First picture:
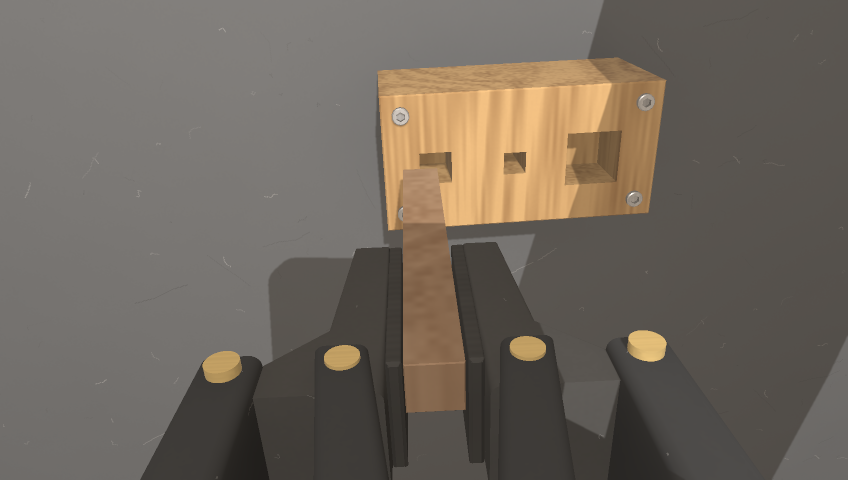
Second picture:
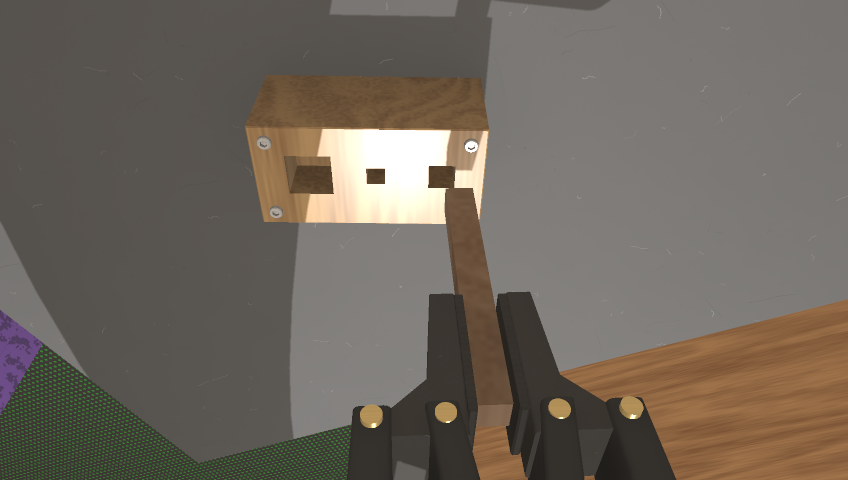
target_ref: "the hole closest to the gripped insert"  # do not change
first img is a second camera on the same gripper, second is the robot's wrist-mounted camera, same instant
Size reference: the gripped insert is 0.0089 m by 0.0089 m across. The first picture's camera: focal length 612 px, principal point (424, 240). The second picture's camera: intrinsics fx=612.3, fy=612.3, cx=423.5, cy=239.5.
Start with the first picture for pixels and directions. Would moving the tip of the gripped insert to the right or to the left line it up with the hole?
right
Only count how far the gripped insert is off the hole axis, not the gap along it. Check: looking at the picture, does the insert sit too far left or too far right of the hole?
Too far left
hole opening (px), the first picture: (435, 168)
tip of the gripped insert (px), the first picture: (420, 184)
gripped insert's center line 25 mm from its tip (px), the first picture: (423, 224)
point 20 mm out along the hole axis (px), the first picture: (443, 194)
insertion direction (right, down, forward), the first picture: [-0.08, -0.44, 0.90]
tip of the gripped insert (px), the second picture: (458, 198)
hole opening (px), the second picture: (441, 177)
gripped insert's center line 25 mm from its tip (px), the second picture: (466, 249)
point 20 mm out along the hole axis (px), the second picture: (443, 213)
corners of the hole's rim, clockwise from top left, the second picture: (428, 165), (455, 166), (454, 188), (428, 187)
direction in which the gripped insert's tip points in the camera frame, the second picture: [-0.05, -0.65, 0.76]
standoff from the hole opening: 12 mm
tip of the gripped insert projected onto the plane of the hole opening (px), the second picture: (456, 177)
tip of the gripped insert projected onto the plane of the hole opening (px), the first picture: (417, 169)
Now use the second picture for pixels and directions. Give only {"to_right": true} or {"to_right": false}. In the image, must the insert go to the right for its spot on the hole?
{"to_right": false}
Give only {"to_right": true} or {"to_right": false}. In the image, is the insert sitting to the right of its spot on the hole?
{"to_right": true}
